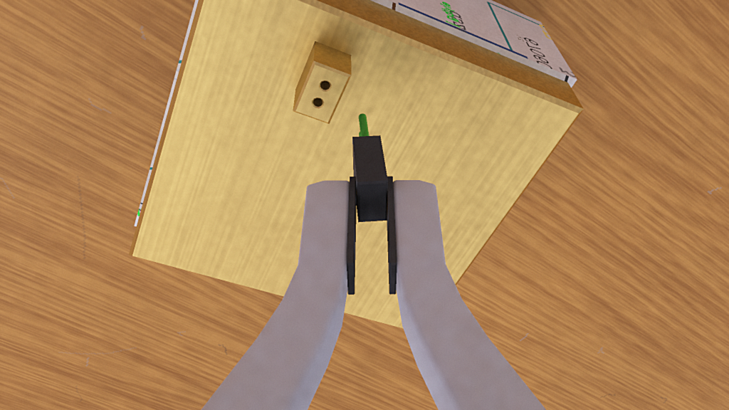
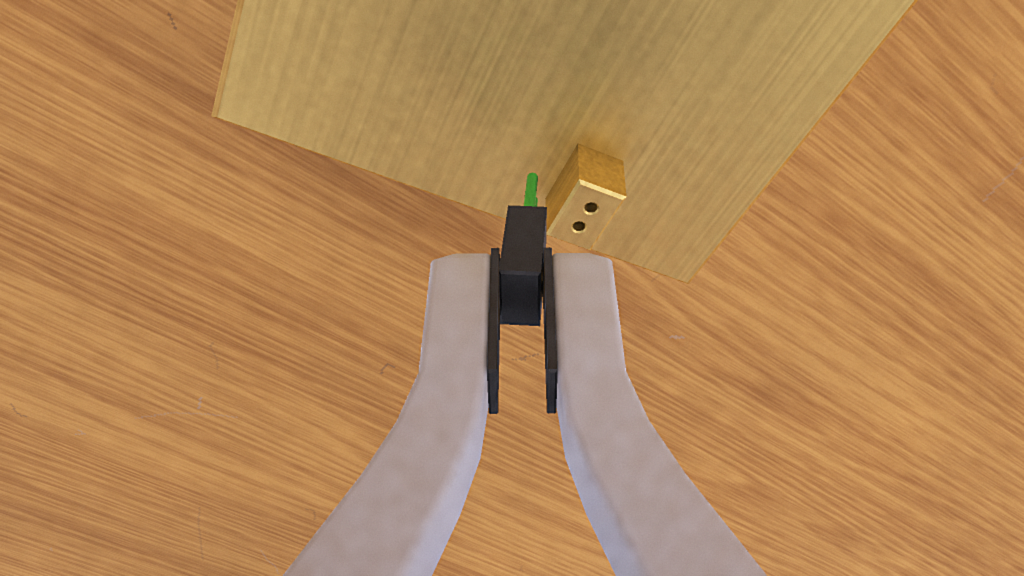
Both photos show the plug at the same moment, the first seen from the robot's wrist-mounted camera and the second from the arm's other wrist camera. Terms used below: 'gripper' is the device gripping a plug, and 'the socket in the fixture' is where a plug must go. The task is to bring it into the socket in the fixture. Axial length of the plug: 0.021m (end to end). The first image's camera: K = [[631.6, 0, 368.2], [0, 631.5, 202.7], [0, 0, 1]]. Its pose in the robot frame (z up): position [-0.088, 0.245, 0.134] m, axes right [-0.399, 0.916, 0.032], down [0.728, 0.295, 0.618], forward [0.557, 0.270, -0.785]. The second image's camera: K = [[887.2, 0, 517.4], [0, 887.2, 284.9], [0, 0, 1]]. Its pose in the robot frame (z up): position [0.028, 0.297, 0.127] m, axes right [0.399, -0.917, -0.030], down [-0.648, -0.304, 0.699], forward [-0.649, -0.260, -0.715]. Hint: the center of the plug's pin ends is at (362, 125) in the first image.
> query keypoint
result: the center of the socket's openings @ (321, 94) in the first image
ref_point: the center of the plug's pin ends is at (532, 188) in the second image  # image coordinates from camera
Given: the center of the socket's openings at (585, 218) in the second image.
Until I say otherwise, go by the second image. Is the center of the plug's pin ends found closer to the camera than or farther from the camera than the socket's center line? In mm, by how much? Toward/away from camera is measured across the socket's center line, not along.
Closer, 6 mm
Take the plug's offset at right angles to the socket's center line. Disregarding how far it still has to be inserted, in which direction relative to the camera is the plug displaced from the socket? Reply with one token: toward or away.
toward
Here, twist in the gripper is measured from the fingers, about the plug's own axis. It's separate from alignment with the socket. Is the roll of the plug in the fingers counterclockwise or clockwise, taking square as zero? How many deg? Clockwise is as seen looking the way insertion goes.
0 degrees
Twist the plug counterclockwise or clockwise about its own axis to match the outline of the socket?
Clockwise
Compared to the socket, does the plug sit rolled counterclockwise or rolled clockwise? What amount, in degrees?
Counterclockwise, 24 degrees
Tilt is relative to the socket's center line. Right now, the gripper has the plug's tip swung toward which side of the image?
Right
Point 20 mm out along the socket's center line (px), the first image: (317, 161)
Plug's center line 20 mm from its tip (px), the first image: (372, 199)
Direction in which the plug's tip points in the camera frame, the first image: [-0.08, -0.65, 0.75]
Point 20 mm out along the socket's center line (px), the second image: (589, 330)
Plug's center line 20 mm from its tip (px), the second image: (520, 295)
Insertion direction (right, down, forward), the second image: [0.03, -0.70, 0.71]
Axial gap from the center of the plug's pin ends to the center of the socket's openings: 1 mm
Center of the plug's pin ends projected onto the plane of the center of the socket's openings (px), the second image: (532, 183)
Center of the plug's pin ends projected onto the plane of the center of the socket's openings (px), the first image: (362, 122)
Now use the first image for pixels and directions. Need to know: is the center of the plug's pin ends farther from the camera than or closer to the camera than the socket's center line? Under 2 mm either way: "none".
Farther
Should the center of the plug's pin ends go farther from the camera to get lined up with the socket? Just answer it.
No
